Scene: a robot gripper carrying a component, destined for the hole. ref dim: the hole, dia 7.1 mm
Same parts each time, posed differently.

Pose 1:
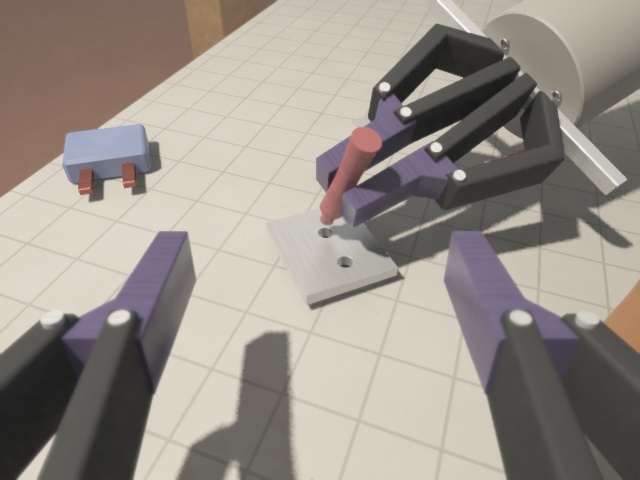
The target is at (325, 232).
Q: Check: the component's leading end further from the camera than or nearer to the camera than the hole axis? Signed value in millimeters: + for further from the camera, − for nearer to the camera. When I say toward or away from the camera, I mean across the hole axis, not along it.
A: 0.1
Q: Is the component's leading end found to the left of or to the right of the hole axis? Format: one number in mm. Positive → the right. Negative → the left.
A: 0.1
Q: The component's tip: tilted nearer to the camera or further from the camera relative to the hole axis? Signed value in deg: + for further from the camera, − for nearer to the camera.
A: 17
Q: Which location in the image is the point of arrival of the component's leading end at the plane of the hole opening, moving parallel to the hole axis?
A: (326, 232)
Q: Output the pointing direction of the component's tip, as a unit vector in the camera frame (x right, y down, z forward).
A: [-0.24, 0.48, 0.84]
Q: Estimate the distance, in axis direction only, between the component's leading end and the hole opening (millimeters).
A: 8.0

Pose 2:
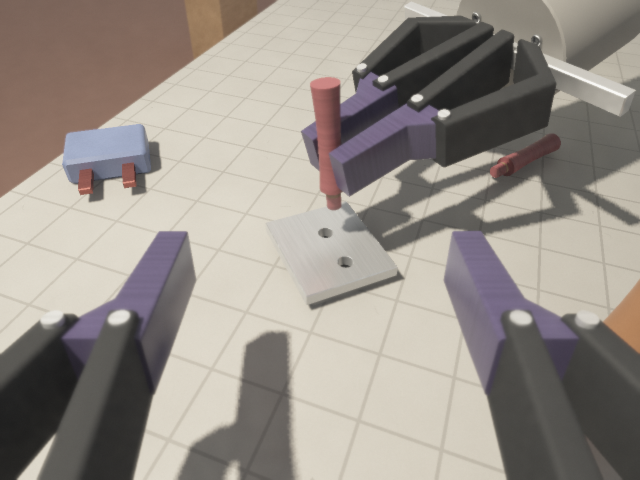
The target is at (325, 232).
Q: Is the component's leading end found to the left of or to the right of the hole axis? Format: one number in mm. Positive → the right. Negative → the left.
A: 3.4
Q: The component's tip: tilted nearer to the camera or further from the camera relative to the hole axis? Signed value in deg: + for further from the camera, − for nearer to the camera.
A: -4
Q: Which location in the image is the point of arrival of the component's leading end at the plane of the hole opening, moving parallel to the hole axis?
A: (332, 232)
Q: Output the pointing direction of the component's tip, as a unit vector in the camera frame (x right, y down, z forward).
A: [0.08, 0.77, 0.63]
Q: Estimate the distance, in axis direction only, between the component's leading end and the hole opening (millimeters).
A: 16.2

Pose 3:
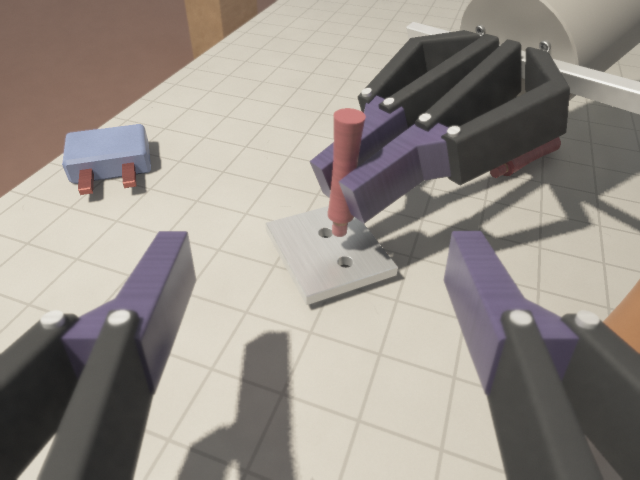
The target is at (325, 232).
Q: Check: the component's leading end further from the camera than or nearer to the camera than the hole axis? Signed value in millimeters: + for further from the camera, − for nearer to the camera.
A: -10.2
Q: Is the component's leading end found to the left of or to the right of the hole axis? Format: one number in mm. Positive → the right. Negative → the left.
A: 6.2
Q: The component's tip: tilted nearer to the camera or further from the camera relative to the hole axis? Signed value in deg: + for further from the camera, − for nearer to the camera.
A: 0
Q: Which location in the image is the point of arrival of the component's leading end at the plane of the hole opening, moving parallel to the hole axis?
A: (338, 248)
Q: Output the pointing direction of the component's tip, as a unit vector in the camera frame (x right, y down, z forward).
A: [-0.04, 0.74, 0.68]
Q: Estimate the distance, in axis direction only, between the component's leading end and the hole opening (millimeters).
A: 9.9

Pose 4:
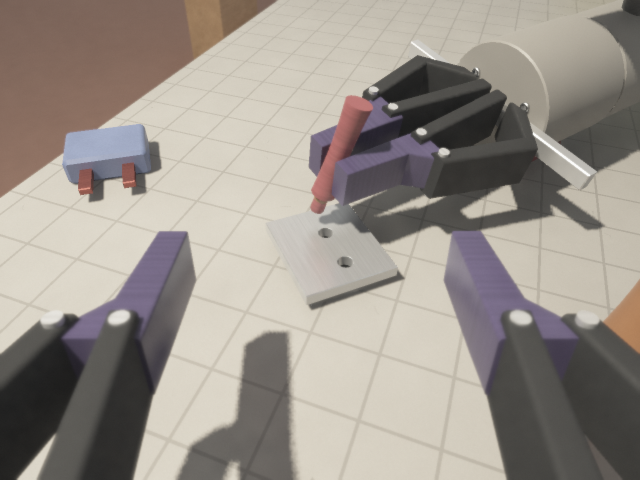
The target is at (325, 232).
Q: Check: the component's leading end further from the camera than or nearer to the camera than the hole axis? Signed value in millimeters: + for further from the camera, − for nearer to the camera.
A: 7.3
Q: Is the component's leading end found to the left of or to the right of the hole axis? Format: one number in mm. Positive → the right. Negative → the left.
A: -4.6
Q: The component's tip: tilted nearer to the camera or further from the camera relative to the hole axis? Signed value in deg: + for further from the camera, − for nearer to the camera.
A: -1
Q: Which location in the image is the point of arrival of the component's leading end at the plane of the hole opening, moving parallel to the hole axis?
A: (316, 222)
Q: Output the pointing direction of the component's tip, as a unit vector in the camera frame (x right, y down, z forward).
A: [-0.30, 0.70, 0.64]
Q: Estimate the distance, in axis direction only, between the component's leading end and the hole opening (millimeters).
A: 8.1

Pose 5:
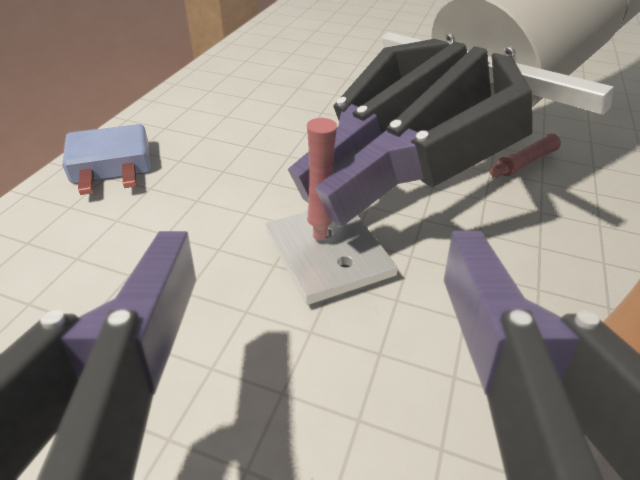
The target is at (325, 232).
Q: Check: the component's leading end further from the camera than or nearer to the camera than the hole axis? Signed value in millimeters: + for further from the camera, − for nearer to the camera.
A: -5.6
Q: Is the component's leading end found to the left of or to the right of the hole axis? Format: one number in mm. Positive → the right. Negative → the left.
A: -2.8
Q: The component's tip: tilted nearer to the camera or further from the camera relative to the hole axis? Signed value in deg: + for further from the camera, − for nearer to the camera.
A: 0
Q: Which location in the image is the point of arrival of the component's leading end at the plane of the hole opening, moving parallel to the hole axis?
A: (319, 240)
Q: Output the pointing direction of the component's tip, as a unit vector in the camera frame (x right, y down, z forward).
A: [-0.01, 0.74, 0.68]
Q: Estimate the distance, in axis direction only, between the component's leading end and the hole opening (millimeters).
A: 3.0

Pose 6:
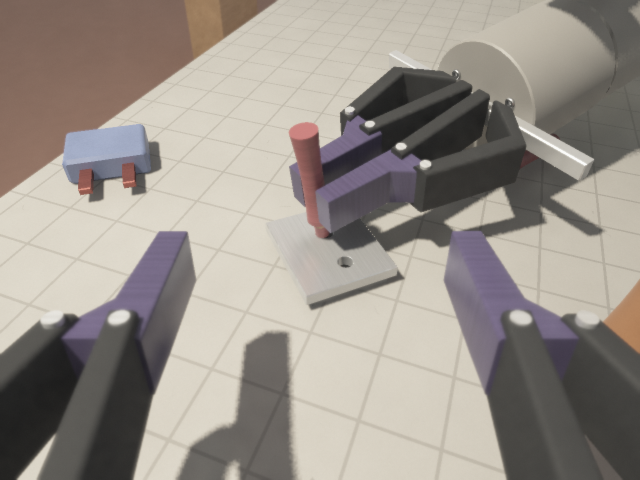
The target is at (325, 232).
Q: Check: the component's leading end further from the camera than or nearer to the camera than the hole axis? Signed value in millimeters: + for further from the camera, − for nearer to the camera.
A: -1.2
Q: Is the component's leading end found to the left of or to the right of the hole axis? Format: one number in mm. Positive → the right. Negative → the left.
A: -1.5
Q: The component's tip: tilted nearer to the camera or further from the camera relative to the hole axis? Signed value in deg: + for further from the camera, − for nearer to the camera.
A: 3
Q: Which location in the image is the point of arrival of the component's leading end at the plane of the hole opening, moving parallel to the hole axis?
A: (322, 234)
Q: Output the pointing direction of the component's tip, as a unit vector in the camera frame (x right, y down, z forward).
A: [0.13, 0.69, 0.71]
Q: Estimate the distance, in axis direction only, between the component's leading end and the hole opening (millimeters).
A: 0.7

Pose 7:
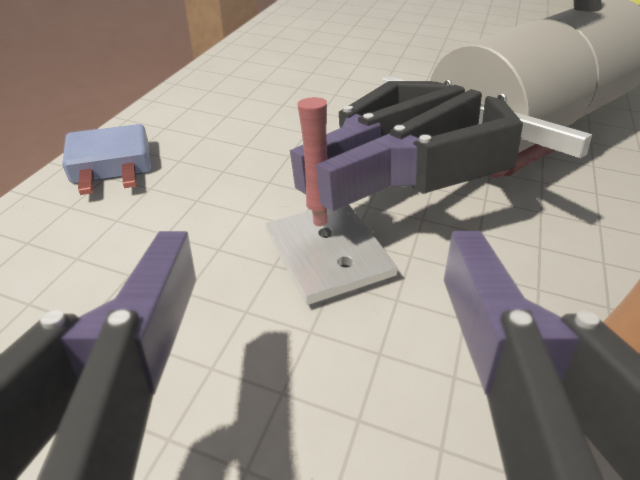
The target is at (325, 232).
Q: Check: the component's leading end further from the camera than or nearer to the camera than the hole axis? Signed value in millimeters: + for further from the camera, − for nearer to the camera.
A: -2.2
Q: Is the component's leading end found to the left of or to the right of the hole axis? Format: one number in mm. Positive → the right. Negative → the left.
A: -2.7
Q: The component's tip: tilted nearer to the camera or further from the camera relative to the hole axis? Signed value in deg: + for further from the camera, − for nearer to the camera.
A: -5
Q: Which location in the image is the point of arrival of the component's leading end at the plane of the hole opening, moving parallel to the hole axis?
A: (319, 235)
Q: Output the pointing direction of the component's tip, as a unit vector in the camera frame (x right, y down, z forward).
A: [0.06, 0.79, 0.61]
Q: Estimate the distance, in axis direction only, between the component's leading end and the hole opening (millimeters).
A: 8.2

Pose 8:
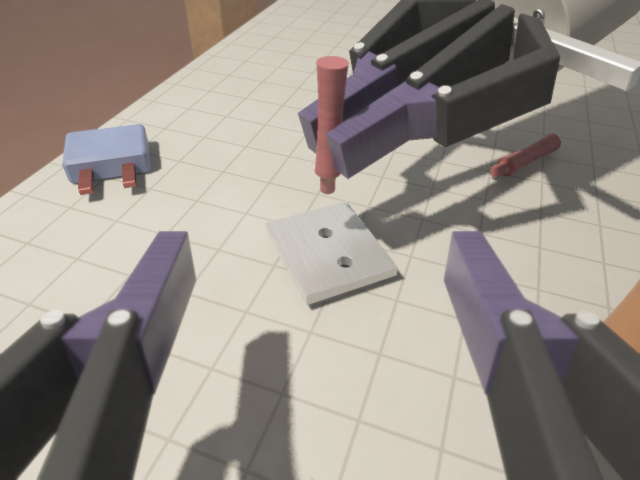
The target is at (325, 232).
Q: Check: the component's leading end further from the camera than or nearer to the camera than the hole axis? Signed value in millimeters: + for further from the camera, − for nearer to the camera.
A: 0.0
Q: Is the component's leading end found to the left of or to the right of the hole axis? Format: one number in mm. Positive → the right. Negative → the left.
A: 0.0
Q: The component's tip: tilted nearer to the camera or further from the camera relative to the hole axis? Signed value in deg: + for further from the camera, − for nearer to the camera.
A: 0
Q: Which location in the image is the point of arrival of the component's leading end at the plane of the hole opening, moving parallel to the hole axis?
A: (325, 232)
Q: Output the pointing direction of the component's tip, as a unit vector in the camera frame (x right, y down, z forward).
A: [-0.02, 0.73, 0.68]
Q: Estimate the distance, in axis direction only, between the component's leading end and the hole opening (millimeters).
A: 25.3
